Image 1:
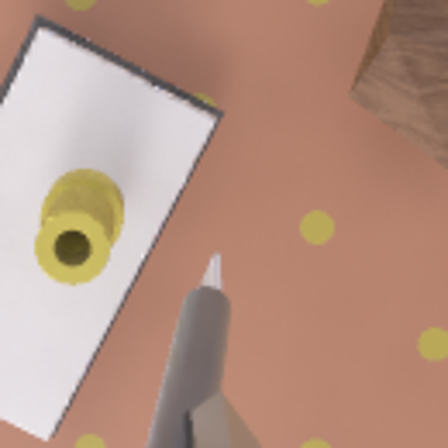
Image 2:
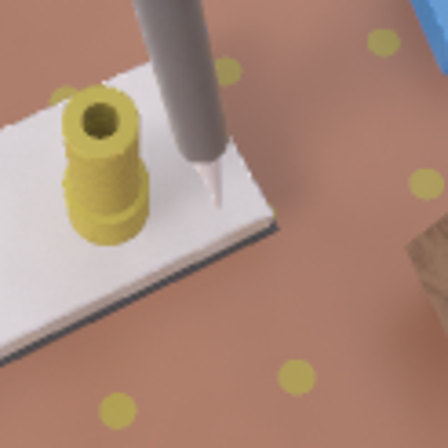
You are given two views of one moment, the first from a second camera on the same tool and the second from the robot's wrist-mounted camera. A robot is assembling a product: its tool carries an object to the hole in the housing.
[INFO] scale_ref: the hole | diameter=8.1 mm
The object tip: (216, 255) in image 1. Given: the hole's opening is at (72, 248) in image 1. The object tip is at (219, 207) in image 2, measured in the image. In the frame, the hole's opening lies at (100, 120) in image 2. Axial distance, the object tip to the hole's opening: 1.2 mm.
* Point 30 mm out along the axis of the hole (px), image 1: (62, 279)
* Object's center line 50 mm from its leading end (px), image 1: (201, 334)
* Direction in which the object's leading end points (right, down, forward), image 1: [0.11, -0.29, 0.95]
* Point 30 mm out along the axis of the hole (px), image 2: (94, 57)
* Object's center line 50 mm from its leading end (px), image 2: (194, 109)
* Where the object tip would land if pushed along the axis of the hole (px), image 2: (219, 209)
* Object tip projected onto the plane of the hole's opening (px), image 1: (216, 254)

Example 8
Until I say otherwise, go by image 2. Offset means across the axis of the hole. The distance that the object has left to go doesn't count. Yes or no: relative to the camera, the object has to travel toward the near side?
No

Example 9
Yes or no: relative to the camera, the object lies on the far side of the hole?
No

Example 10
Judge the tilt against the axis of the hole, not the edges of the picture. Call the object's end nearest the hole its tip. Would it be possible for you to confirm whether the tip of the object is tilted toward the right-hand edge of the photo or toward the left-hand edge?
It is tilted toward the right-hand edge.

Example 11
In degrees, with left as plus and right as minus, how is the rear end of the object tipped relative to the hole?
+8°

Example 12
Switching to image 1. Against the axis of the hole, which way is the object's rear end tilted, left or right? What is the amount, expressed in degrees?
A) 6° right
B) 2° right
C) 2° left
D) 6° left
D

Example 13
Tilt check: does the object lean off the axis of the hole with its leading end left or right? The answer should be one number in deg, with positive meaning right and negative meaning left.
6
